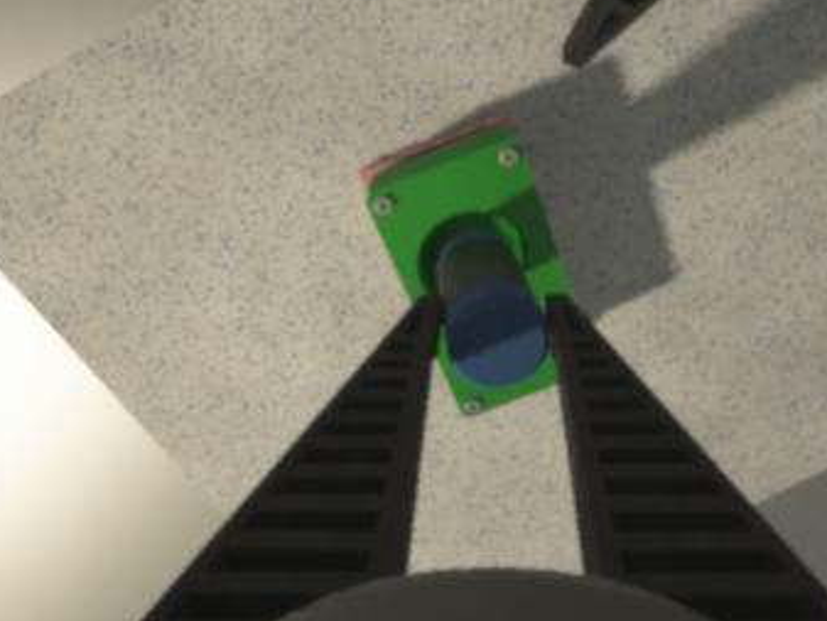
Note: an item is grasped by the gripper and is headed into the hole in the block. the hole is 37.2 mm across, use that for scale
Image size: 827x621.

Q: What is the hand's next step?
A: It's lined up and straight, so push it straight in.
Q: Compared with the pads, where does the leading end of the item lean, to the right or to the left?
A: Left
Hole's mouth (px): (473, 262)
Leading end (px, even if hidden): (477, 266)
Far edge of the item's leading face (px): (485, 296)
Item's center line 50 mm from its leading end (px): (497, 337)
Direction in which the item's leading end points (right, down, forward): [-0.12, -0.32, 0.94]
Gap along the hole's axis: 6 mm
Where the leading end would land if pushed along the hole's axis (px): (475, 260)
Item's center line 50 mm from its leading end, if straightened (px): (497, 338)
